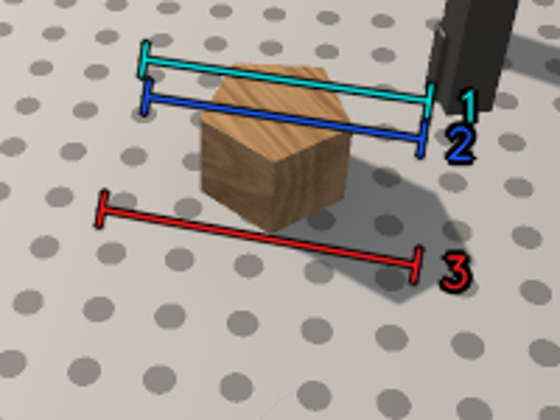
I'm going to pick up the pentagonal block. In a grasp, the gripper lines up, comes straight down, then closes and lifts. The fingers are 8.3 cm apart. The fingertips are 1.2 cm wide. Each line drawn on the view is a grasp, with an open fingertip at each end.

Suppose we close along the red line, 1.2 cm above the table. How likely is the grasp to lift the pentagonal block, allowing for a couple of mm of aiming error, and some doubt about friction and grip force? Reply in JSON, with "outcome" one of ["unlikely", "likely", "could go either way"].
{"outcome": "unlikely"}
